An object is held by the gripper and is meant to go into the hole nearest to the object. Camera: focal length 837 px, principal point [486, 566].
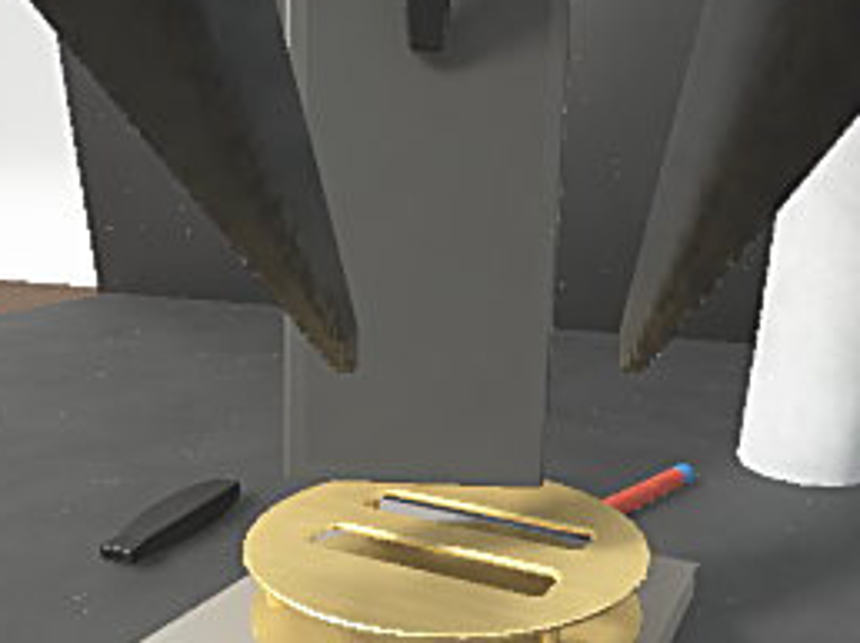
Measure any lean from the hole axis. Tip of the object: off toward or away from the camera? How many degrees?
Toward, 14°

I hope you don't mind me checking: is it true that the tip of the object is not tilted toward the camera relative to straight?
No

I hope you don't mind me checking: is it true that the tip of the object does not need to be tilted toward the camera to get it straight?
Yes

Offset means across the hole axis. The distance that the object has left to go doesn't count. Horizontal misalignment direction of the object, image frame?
left

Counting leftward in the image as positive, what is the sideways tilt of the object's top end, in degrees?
-2°
